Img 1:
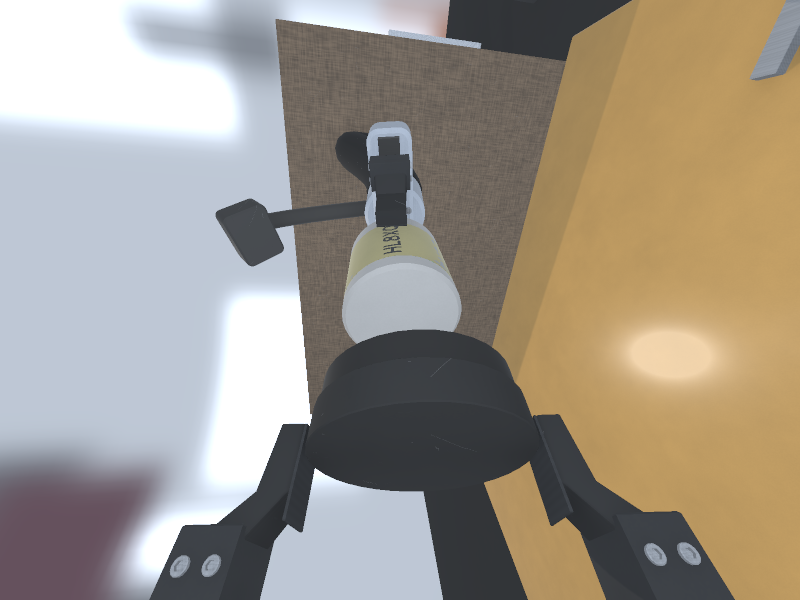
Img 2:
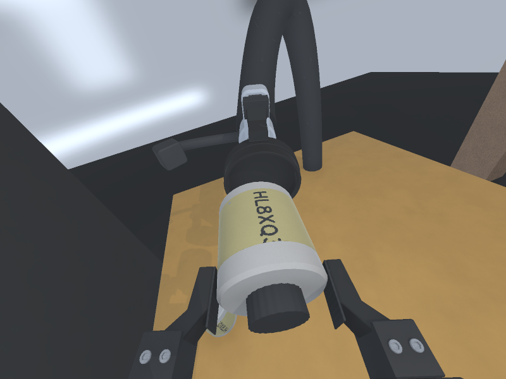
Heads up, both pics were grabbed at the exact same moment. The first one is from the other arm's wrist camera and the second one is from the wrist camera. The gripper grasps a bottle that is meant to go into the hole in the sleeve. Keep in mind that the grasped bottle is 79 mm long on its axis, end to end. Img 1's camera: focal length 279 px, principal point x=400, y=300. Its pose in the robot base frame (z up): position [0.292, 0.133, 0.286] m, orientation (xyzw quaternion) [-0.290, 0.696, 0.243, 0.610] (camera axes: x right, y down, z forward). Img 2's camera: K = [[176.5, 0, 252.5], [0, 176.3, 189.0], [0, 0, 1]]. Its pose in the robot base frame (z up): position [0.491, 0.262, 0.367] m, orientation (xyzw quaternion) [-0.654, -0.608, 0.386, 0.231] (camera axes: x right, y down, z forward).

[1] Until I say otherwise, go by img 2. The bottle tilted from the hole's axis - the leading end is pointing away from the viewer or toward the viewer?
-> Away
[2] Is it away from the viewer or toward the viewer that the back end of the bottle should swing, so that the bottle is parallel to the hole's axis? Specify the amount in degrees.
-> Away, 3°
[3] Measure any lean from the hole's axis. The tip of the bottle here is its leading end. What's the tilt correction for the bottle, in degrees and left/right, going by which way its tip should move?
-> 6° right
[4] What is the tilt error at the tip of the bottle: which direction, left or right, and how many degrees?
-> Left, 6°
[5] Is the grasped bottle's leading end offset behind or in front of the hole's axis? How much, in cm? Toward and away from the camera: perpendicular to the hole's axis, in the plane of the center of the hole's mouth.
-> In front, 0.51 cm
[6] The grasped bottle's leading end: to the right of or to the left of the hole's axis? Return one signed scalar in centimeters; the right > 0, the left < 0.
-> -0.71
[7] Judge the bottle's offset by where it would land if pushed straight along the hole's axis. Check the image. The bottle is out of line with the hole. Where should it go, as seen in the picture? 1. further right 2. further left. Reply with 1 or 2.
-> 1
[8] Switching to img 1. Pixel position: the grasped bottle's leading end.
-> x=402, y=318
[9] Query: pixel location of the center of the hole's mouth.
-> x=416, y=390
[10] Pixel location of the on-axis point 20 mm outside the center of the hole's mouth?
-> x=414, y=352
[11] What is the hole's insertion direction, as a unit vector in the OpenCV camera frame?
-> [0.01, 0.66, -0.75]
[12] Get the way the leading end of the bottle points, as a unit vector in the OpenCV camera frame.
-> [0.07, 0.57, -0.82]
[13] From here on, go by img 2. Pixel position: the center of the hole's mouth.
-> x=262, y=185
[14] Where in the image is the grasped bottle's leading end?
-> x=256, y=210
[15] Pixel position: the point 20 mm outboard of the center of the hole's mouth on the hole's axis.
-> x=263, y=200
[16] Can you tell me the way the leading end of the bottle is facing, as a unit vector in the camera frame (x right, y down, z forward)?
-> [-0.13, -0.61, 0.78]
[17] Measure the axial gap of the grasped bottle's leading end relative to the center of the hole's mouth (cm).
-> 3.60 cm
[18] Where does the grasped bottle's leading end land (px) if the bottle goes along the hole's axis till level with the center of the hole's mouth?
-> x=255, y=182
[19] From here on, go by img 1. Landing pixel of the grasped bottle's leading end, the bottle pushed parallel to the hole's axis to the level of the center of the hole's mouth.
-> x=404, y=381
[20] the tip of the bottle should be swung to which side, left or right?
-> left
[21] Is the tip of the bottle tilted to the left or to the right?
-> The tip is tilted to the right.
